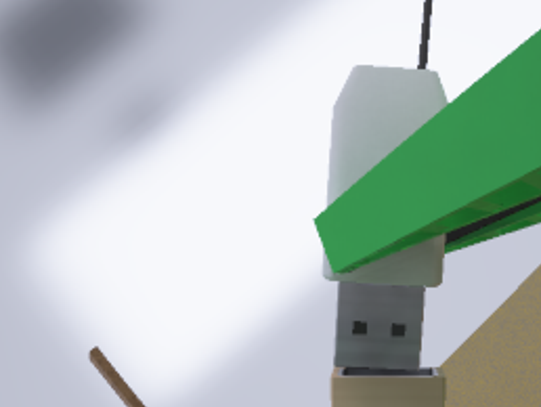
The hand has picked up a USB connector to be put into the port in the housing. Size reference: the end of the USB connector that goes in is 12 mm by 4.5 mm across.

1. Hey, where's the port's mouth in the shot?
(387, 372)
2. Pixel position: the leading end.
(376, 366)
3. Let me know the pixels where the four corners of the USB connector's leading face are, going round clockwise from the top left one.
(334, 361), (417, 366), (419, 372), (333, 367)
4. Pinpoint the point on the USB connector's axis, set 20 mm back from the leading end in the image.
(385, 224)
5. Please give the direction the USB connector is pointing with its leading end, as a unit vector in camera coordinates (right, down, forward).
[-0.06, 0.99, 0.08]
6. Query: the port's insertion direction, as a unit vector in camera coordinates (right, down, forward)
[0.00, 1.00, 0.09]
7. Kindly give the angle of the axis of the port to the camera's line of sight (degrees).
79
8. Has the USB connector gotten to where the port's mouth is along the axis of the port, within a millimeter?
Yes
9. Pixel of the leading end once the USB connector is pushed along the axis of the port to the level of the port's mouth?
(376, 370)
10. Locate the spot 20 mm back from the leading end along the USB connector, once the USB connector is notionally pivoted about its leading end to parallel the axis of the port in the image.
(376, 224)
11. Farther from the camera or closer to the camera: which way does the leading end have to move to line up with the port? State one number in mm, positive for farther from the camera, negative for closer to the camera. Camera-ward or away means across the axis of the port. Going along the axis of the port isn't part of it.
-1.3
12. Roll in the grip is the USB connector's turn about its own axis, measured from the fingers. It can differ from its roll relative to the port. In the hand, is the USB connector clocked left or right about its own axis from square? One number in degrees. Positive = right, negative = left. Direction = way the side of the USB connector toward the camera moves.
25
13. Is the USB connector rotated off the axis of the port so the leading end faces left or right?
Left
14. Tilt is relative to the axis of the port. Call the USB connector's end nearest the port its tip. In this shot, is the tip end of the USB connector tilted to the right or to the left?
It's tilted to the left.
